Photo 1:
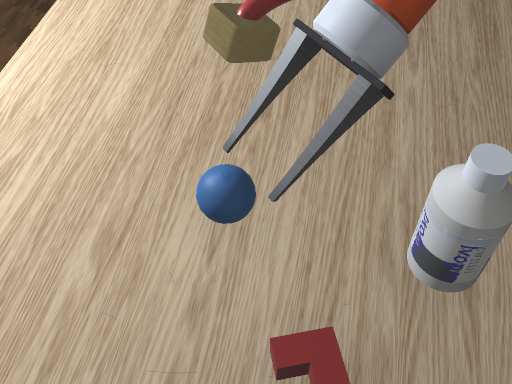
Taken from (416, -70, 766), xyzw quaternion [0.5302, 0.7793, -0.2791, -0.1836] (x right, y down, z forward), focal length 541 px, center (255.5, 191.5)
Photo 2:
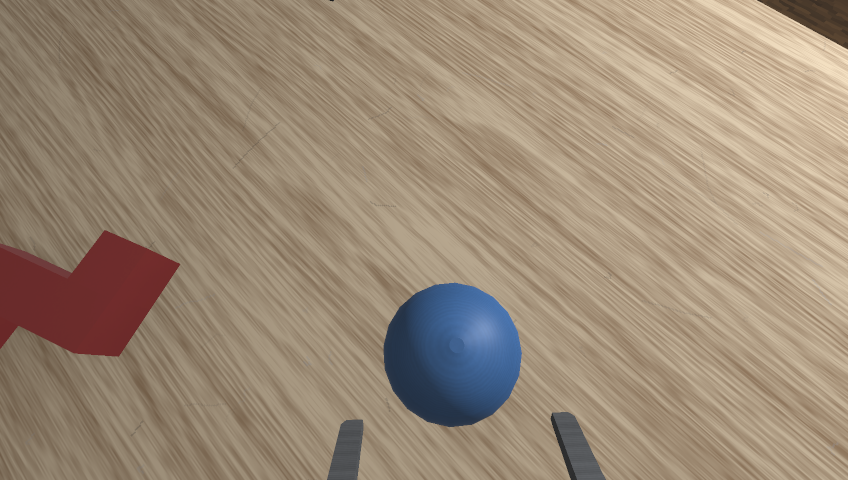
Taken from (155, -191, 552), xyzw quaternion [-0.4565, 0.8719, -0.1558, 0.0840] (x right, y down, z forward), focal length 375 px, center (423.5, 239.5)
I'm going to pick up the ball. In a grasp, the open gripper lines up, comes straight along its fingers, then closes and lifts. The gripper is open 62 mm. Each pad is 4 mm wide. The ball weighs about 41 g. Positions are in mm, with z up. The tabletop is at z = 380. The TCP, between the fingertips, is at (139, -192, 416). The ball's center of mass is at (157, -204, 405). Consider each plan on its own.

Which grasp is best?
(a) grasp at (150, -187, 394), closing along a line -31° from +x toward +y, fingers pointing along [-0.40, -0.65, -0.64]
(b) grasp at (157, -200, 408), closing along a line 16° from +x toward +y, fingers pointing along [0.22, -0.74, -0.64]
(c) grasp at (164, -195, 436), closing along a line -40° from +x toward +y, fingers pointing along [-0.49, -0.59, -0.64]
(b)
